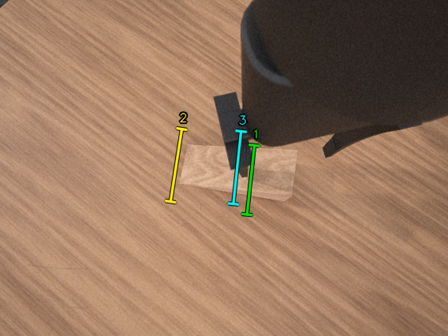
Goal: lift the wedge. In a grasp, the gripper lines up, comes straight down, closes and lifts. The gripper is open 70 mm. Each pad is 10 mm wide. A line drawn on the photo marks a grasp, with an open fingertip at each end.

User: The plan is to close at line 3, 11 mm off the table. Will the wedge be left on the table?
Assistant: No
